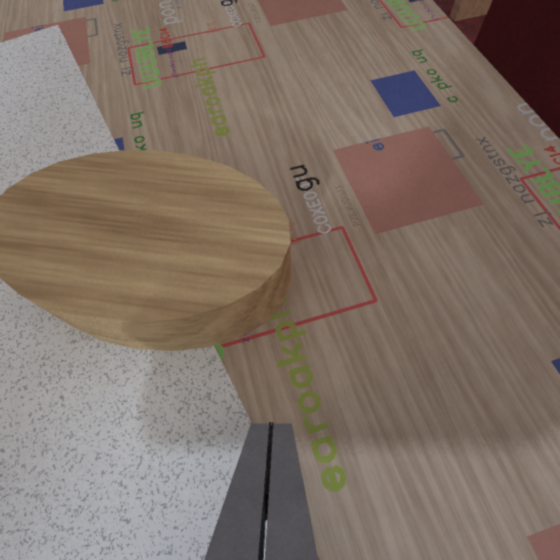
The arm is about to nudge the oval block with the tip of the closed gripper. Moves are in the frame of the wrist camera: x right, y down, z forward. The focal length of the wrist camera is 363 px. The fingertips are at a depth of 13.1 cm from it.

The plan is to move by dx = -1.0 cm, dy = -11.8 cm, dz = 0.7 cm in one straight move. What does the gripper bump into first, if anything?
The oval block

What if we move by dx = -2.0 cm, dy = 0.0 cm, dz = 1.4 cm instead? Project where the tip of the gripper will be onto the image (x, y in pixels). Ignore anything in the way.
[221, 418]

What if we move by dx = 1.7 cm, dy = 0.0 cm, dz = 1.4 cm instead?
[316, 418]

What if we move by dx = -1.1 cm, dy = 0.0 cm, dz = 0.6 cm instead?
[243, 427]

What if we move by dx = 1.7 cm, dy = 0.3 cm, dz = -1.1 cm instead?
[322, 456]
